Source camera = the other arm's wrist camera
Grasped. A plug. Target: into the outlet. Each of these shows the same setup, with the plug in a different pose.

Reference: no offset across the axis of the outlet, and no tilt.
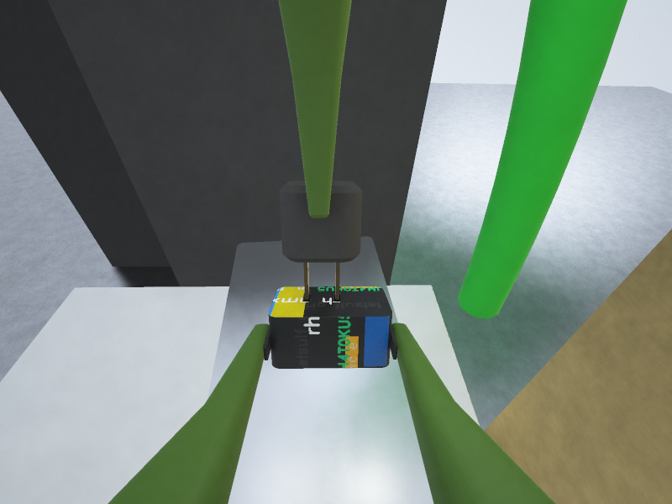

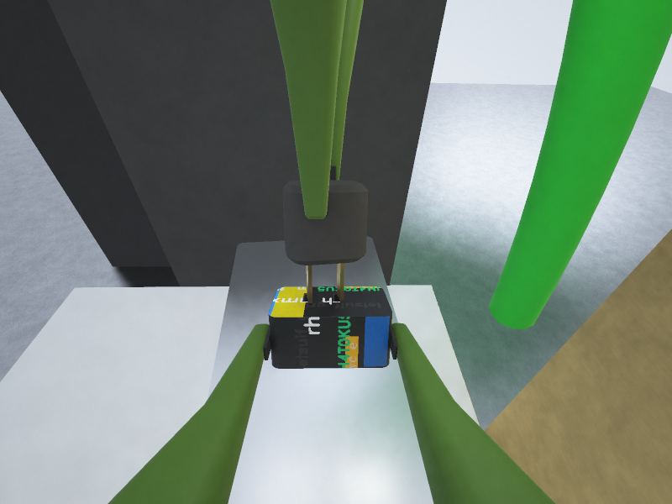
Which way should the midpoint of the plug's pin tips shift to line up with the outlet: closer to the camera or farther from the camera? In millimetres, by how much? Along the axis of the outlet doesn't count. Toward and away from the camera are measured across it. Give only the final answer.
3 mm farther

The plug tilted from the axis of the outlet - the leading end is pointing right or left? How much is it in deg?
0 degrees

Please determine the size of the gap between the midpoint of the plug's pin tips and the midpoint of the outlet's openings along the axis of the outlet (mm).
1

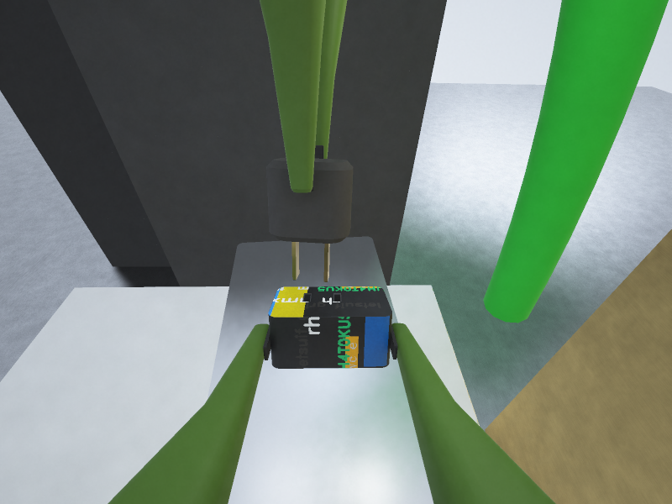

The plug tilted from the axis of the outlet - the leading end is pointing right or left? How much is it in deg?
1 degree left

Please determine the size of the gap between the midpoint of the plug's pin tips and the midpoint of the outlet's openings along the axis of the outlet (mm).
9

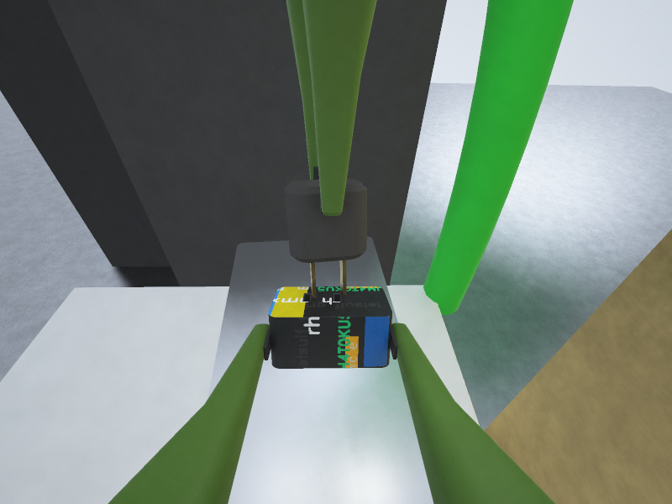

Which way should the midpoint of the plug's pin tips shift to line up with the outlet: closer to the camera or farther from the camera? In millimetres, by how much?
2 mm closer

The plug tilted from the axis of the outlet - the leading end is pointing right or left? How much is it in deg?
2 degrees right

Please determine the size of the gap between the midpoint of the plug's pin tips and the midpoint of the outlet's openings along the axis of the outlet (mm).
0

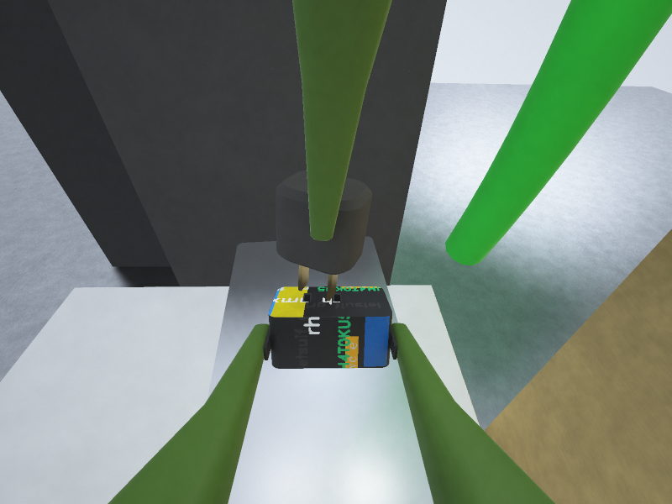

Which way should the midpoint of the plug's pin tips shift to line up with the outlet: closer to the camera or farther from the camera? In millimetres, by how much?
1 mm farther

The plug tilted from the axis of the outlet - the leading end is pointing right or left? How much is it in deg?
4 degrees left

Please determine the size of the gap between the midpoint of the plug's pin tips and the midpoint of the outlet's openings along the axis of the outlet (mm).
3

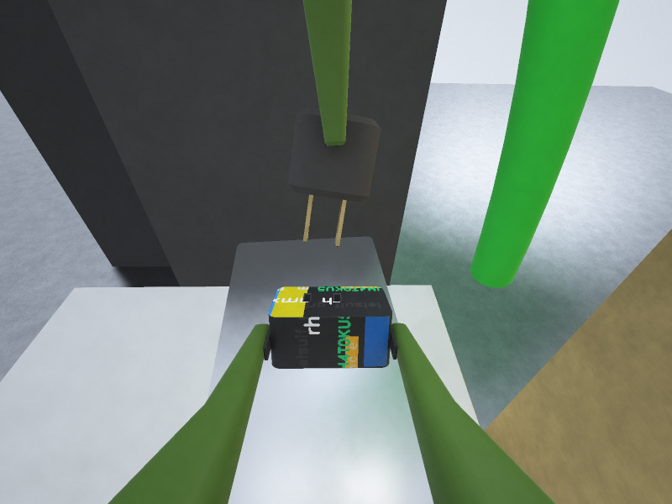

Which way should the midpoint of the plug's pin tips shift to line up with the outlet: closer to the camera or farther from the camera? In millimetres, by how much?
0 mm

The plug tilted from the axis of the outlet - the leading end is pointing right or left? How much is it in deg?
9 degrees left

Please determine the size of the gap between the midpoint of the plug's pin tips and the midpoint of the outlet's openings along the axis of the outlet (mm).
24

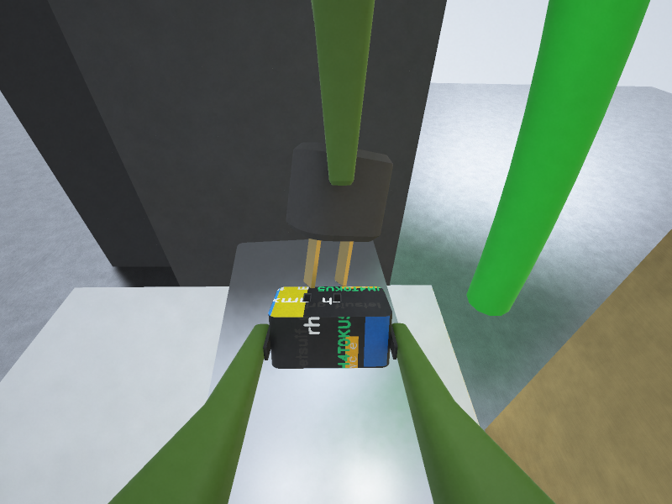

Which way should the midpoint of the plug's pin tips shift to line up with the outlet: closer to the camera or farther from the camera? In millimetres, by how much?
16 mm farther

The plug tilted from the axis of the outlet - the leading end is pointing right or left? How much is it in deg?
8 degrees left

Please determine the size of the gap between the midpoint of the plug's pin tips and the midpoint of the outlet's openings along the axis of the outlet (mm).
12

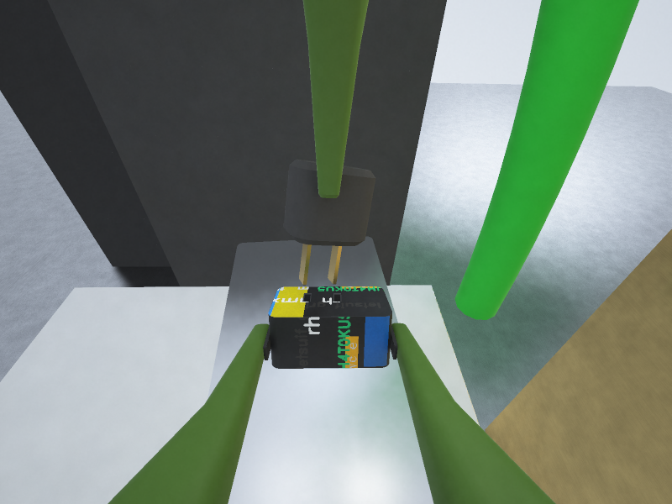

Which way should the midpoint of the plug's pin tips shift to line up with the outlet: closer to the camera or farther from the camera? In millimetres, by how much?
1 mm farther

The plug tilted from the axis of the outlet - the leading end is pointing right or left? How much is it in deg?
8 degrees left

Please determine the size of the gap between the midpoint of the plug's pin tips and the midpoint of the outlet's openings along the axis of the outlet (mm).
7
